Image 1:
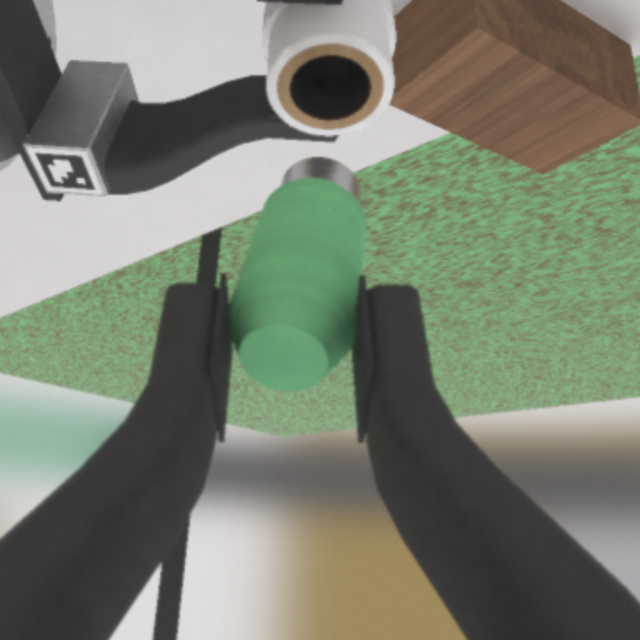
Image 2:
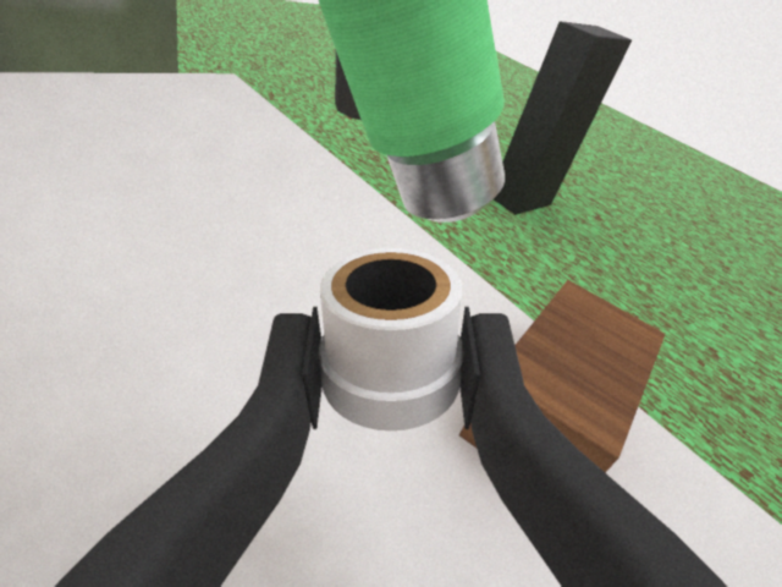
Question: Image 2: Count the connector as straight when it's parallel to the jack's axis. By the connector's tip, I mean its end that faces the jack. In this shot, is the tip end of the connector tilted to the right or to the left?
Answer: It's tilted to the right.

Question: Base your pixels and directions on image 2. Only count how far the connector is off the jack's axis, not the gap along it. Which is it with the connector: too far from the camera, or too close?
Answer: Too close to the camera, 1.6 mm.

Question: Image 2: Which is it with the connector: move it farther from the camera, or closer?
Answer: Move it farther from the camera, 1.6 mm.

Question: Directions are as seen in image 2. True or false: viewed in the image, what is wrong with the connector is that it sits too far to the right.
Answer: True

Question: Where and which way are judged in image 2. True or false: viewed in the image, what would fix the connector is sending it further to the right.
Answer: False

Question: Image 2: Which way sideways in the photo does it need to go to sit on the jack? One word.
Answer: left

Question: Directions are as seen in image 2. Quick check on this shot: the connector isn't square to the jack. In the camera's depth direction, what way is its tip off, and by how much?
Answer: Away from the camera, 8°

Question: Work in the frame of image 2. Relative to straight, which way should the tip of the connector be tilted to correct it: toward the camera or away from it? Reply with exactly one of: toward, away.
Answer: toward

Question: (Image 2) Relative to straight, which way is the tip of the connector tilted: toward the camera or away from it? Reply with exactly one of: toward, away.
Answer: away
